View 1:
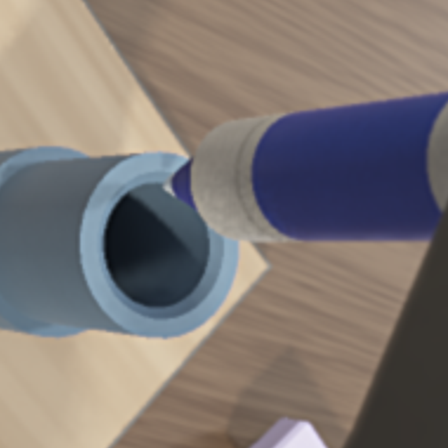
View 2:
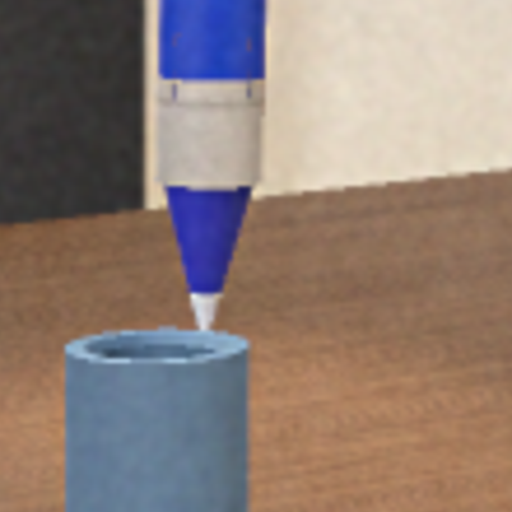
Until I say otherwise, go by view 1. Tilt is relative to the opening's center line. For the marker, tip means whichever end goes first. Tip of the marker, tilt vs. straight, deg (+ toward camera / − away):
-2°
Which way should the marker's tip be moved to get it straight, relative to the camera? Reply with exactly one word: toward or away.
toward
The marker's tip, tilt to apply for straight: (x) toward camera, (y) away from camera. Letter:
x
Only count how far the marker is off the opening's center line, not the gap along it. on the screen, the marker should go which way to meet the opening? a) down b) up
a
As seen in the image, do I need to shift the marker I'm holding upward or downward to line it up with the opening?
downward
